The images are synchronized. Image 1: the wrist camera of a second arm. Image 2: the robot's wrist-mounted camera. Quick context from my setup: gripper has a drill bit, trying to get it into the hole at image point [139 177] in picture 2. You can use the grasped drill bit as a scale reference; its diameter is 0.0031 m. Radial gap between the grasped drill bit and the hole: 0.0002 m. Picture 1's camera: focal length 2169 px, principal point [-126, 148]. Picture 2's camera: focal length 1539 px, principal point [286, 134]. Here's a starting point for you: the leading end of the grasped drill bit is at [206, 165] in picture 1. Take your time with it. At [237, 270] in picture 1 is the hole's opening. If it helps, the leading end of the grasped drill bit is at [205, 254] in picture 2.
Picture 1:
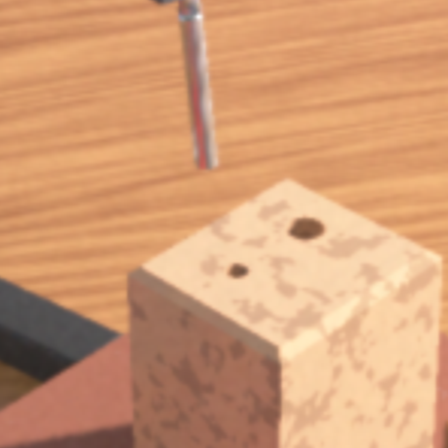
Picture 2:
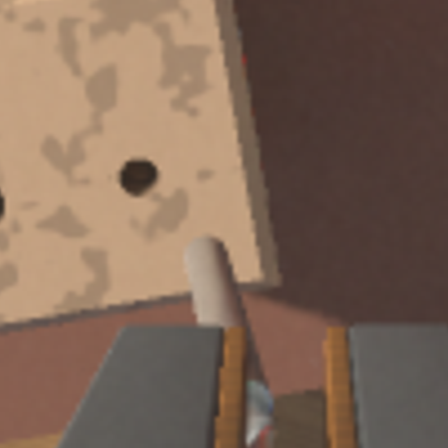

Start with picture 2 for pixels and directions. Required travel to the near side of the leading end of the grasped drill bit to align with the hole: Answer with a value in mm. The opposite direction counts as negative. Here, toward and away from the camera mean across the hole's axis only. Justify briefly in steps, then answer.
Picture 2: leading end at [205, 254], hole at [139, 177]
Picture 1: leading end at [206, 165], hole at [237, 270]
Let g be the gap along the axis, d the offset away from picture 2's camera, and s the offset to the right in picture 2
s ≈ 5.3 mm
In picture 2 it looks 4.9 mm out along the axis: 0.29 g + 0.95 d - 0.07 s = 4.9
In picture 1 it looks 14.3 mm out along the axis: 0.8 g + 0.49 d - 0.33 s = 14.3
Solving: g = 20.5 mm, d = -0.7 mm
Final answer: -0.7
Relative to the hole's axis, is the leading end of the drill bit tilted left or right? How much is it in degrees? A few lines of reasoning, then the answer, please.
Leading end at [205, 254]
20 mm back along its center line: [237, 374]
If it were straight, that would be at [209, 371]
The difference has a component of 28.0 px right
At about 17.27 px/mm, that's 28.0 / 17.27 = 1.6 mm
Its rear end leans asin(1.6 / 20) = 5° that way, so its leading end points left
Final answer: 5° left
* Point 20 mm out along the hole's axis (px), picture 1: [235, 153]
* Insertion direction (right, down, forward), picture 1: [0.10, 0.83, 0.54]
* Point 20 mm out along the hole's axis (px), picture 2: [130, 259]
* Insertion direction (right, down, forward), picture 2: [-0.06, -0.26, 0.96]
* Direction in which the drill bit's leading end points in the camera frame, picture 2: [-0.14, -0.27, 0.95]
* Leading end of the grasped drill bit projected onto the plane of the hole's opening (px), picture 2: [203, 171]
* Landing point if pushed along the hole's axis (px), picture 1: [208, 285]
